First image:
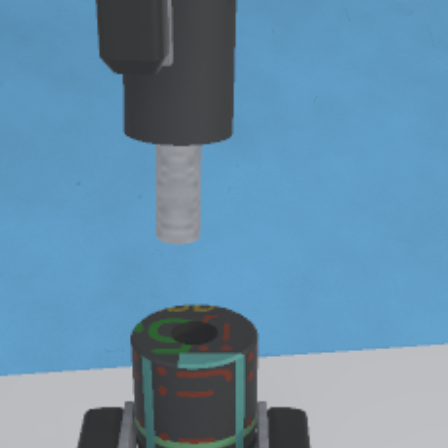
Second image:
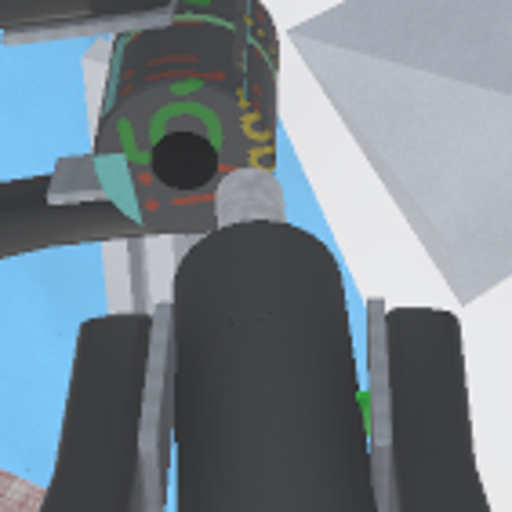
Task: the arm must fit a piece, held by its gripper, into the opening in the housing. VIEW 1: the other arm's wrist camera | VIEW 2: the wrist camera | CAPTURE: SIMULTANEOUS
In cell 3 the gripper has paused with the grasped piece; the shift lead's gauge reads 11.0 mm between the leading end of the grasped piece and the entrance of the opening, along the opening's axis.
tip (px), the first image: (178, 237)
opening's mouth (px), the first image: (194, 332)
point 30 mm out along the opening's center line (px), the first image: (189, 115)
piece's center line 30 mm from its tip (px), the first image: (179, 5)
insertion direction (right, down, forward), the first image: [0.00, 0.87, 0.49]
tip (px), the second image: (249, 194)
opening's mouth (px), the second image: (184, 160)
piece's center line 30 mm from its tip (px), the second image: (268, 415)
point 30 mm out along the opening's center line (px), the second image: (162, 356)
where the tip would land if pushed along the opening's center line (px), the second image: (252, 130)
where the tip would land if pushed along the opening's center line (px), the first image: (180, 308)

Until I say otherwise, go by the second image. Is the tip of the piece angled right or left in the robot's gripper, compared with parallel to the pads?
left

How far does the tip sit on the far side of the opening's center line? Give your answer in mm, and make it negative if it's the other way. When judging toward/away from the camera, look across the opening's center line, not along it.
-3.9

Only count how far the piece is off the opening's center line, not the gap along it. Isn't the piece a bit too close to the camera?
Yes

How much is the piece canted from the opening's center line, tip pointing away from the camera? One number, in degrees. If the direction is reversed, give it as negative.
-0.5

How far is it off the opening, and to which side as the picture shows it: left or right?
6.1 mm to the right

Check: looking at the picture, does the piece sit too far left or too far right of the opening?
Too far right

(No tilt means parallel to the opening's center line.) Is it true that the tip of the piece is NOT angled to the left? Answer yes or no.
no

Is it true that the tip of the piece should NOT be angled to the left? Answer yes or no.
yes
